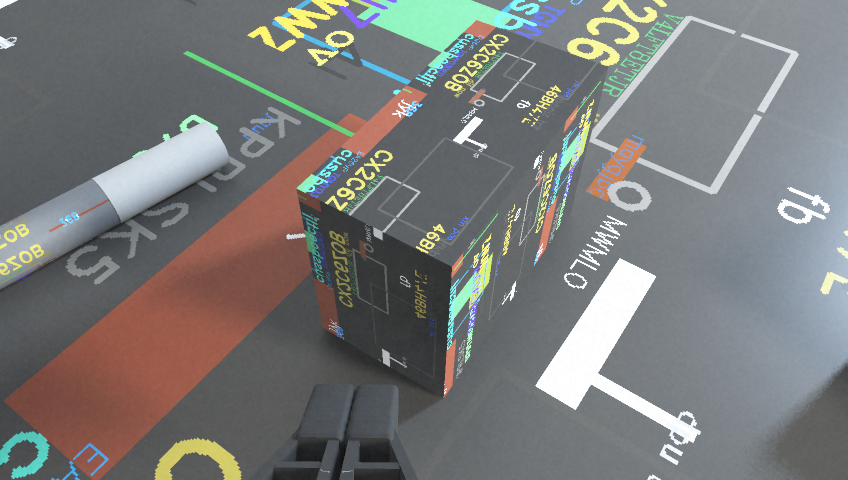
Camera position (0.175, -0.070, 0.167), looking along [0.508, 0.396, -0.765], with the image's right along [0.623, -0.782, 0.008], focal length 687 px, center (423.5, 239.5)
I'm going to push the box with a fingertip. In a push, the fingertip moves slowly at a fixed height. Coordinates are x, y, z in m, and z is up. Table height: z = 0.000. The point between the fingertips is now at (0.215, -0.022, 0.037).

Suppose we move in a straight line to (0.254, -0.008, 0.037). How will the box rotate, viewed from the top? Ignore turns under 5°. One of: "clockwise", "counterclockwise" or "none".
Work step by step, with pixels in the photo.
The push goes from (356, 423) to (420, 270).
In the photo, it goes mostly up.
The center of mass is at (460, 201). Projected to the push's height, it's at (462, 179).
The push's line passes through the center of mass.
Pushing up, through the center of mass, slides it with almost no turn.
Answer: none
